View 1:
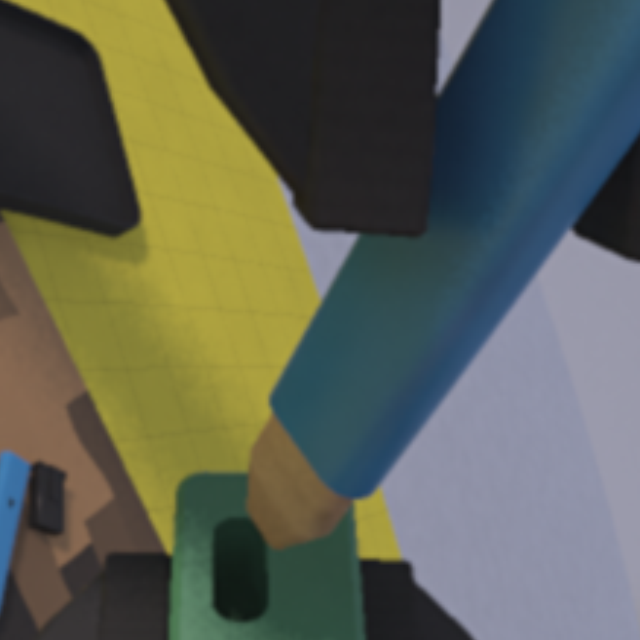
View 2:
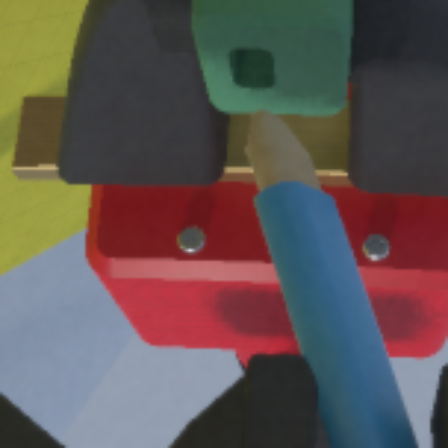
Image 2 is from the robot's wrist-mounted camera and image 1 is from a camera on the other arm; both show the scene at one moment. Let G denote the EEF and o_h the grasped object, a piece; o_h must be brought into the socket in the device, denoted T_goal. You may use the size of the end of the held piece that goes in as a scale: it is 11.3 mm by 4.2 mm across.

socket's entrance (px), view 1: (240, 567)
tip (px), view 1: (266, 526)
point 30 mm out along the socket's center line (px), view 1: (257, 359)
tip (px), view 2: (266, 117)
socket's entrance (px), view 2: (252, 69)
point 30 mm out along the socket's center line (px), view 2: (238, 286)
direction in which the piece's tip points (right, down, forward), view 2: [-0.29, -0.94, 0.18]
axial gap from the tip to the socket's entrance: 7.2 mm
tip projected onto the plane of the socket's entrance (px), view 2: (269, 68)
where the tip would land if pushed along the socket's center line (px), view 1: (262, 566)

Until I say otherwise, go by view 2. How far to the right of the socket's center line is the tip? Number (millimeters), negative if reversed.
2.2

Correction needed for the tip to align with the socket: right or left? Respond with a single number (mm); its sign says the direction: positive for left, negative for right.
2.2

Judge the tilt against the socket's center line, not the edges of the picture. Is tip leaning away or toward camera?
away

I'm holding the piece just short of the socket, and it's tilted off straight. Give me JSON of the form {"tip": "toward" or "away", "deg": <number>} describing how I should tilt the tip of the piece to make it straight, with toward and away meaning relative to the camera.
{"tip": "toward", "deg": 8}

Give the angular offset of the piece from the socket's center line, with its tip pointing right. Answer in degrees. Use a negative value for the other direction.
-19

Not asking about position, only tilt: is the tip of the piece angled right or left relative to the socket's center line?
left

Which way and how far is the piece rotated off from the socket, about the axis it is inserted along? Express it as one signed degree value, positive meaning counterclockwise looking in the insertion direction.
+30°

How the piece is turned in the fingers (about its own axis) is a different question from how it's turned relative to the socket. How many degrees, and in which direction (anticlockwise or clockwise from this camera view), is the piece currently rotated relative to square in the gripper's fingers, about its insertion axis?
31°, anticlockwise

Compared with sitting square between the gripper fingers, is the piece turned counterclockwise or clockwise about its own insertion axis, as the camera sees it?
Counterclockwise

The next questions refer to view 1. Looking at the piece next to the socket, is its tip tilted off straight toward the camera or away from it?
Its tip is tilted off toward the camera.

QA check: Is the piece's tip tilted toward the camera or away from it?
The tip is tilted 8° toward the camera.
